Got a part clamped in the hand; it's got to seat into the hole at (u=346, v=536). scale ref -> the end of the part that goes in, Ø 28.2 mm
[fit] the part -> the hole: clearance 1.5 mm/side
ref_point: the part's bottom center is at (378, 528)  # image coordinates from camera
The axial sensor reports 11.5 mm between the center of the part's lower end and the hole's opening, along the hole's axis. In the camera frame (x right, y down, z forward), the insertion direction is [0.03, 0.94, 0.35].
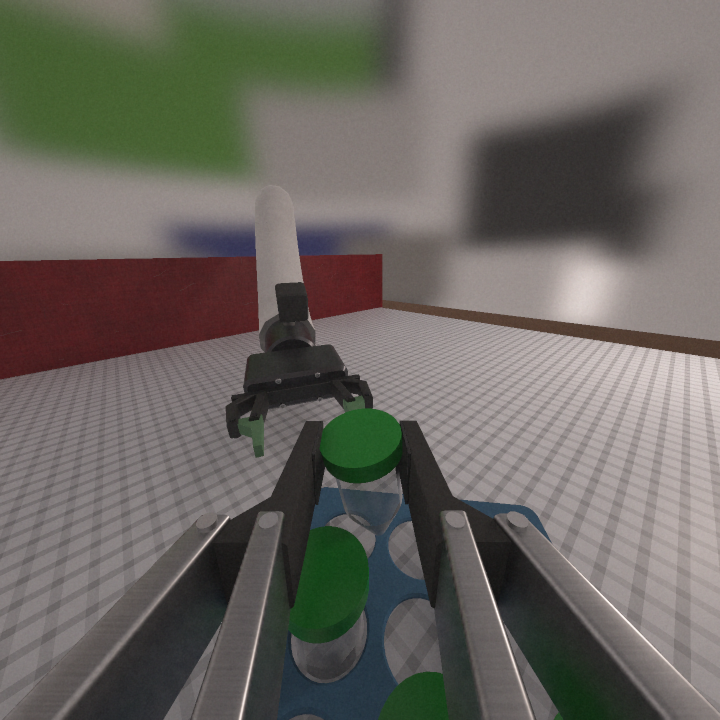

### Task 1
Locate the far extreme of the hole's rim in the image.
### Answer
(347, 511)
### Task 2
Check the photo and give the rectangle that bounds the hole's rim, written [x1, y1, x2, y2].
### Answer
[317, 511, 375, 567]
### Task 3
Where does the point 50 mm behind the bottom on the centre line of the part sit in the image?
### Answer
(364, 458)
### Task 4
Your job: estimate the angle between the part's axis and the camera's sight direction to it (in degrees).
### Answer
31°
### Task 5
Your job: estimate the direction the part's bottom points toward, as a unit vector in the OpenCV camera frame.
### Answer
[0.15, 0.88, 0.44]
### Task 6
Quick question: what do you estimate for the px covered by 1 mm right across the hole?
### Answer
1.8
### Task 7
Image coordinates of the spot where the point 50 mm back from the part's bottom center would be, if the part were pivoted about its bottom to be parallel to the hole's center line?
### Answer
(378, 448)
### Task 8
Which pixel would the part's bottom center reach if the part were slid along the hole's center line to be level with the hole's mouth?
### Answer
(378, 544)
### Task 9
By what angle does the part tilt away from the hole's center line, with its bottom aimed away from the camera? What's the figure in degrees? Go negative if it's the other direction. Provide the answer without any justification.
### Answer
+6
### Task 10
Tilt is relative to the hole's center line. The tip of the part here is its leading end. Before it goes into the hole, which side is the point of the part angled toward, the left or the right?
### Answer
It's angled toward the right.
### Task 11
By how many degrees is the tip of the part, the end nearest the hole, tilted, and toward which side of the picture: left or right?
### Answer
7° to the right
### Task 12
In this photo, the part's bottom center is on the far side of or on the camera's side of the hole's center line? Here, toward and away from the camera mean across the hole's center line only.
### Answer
camera's side
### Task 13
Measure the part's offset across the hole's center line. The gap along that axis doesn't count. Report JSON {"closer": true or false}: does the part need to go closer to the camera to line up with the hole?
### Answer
{"closer": false}
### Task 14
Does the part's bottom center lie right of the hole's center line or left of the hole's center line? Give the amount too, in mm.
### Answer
right, 17.2 mm
